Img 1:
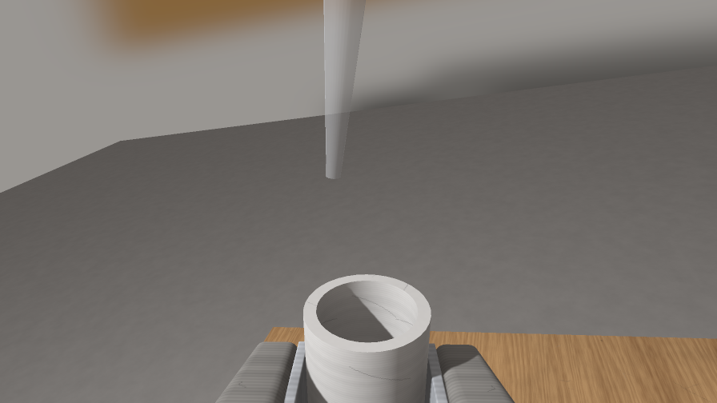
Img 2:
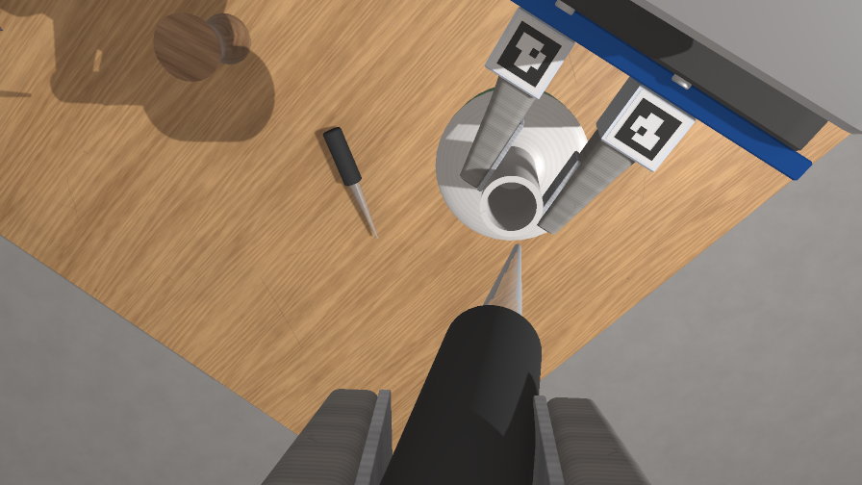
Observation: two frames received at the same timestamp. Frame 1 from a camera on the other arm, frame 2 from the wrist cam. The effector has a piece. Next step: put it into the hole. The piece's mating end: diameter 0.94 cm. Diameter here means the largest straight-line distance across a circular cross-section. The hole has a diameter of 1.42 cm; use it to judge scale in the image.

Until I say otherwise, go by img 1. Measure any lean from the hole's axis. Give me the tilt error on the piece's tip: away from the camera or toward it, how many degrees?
Toward the camera, 2°

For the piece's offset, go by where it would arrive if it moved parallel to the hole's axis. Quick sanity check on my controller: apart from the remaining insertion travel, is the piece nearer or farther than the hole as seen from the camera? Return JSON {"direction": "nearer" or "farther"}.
{"direction": "farther"}

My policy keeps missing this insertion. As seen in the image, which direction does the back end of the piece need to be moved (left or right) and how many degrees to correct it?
Left, 5 degrees

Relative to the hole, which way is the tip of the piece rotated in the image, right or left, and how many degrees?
Left, 5 degrees

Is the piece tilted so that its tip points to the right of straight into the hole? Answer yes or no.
no

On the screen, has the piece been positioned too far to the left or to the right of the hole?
It has been positioned too far to the left.
